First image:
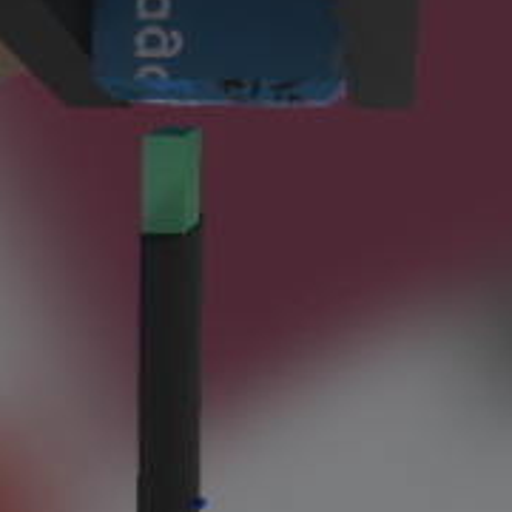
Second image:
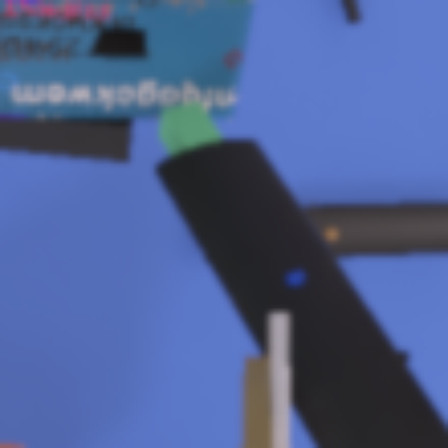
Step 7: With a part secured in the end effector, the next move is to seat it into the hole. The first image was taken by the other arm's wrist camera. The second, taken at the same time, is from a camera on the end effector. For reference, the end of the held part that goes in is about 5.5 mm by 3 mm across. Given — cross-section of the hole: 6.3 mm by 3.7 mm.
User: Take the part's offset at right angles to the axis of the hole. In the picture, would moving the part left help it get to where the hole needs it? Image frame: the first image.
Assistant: No

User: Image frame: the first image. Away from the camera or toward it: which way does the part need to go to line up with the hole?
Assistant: toward

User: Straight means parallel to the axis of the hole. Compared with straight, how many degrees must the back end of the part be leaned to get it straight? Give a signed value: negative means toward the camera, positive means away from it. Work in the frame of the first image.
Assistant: -9.7°
